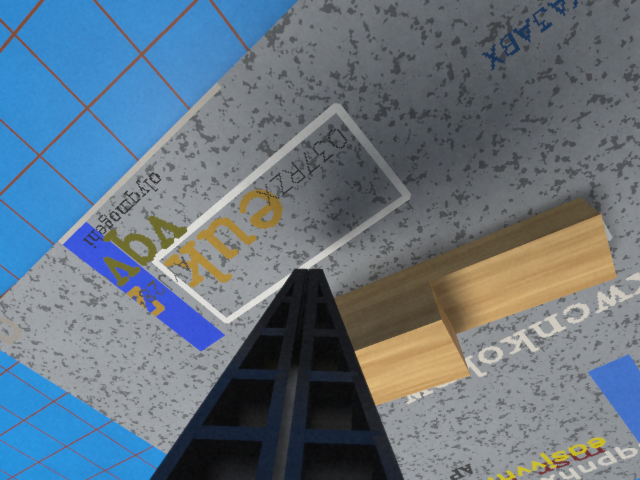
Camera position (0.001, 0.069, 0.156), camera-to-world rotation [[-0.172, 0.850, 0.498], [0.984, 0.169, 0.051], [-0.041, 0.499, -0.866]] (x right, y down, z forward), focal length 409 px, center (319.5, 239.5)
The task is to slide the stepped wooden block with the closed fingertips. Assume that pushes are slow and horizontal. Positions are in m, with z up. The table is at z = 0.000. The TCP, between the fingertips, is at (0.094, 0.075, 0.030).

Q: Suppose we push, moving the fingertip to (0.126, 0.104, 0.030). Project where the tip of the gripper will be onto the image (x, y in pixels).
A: (362, 356)

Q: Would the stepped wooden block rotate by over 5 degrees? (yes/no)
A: yes
